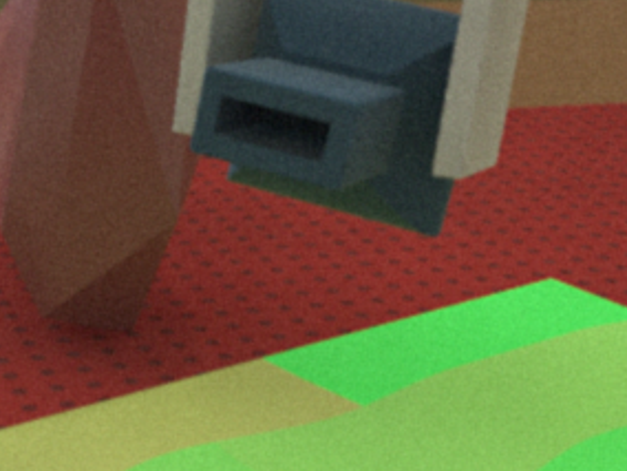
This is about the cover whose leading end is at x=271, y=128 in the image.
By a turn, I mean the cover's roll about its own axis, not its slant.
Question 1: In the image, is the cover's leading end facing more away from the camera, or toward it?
Toward
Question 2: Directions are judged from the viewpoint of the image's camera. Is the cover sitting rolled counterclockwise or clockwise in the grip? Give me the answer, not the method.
Clockwise
